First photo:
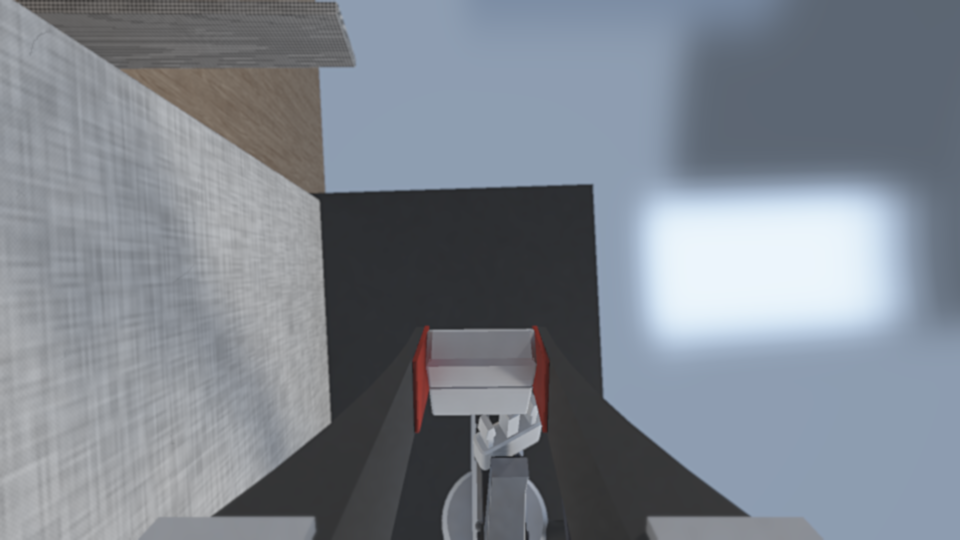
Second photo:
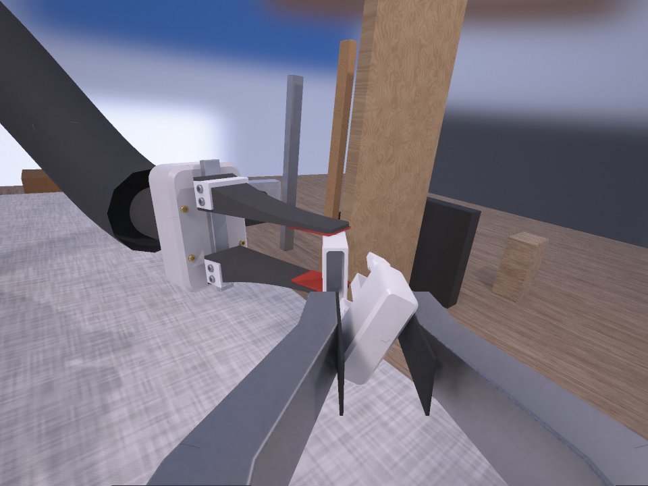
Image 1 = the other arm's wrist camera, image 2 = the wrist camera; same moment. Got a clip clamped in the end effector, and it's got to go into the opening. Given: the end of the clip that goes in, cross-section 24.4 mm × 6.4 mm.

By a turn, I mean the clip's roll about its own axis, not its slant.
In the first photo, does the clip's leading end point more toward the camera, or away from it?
toward

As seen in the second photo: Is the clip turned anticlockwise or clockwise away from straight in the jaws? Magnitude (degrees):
clockwise, 27.5°
